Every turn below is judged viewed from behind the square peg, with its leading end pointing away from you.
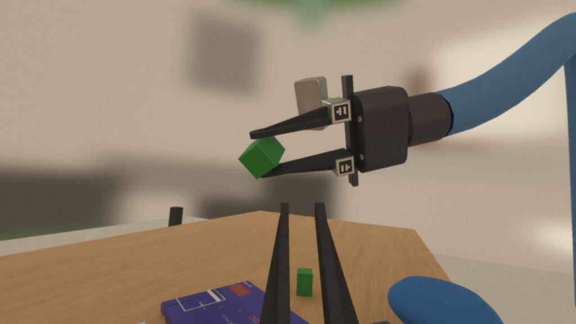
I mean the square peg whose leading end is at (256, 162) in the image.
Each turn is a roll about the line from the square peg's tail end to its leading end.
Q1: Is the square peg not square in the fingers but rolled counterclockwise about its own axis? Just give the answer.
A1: no
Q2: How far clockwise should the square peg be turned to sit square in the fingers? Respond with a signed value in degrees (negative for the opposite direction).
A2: -30
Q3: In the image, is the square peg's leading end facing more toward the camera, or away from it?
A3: toward
